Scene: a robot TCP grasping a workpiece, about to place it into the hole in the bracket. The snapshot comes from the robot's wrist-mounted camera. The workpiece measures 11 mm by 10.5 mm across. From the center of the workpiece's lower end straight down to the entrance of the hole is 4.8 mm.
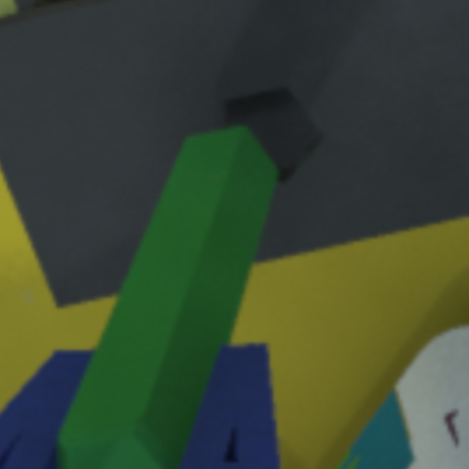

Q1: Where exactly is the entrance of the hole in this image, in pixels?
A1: (267, 134)
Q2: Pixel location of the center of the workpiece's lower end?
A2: (228, 163)
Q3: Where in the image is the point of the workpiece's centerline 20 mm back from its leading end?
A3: (191, 269)
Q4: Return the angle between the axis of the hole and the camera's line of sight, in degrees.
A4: 30.7
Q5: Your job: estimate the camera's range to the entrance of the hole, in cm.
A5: 16.1 cm
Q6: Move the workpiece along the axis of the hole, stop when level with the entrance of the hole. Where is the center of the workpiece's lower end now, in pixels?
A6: (236, 142)
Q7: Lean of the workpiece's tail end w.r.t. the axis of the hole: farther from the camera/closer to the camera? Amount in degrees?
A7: 0.0 degrees
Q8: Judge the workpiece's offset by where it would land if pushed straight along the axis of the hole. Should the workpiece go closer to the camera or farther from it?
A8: Closer
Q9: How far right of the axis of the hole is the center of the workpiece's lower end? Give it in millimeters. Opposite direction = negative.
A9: -3.1
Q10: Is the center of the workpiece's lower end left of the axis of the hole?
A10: yes
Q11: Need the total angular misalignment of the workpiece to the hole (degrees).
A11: 0.0
